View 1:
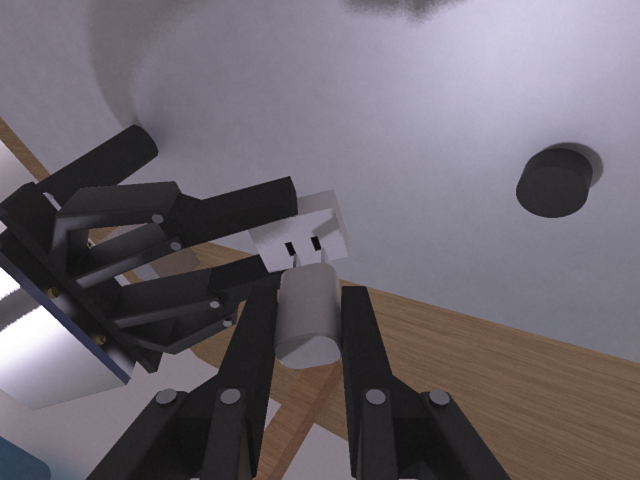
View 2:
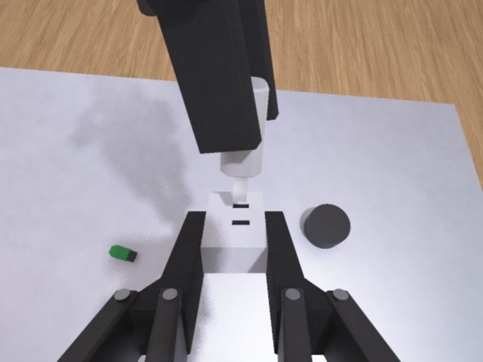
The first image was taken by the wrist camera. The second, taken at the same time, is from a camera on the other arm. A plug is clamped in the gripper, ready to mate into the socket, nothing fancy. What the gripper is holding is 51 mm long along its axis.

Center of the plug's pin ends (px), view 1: [311, 255]
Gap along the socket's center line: 8.8 mm
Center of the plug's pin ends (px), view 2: [239, 193]
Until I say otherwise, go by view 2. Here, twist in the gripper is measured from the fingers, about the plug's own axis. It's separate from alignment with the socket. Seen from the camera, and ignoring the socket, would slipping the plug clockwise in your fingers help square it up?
Yes
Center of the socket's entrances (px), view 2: [240, 214]
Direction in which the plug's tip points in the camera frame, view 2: [-0.04, 0.84, 0.54]
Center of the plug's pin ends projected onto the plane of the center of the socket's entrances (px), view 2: [239, 208]
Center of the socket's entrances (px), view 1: [303, 246]
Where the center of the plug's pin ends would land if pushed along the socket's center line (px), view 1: [312, 243]
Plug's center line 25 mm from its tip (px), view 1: [309, 296]
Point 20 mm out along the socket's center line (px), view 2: [240, 179]
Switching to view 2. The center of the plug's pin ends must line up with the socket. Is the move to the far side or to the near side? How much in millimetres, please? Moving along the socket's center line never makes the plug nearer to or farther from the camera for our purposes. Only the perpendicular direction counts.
4.5 mm to the near side
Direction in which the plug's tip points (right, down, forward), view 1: [0.00, -0.64, 0.77]
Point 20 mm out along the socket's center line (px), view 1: [300, 274]
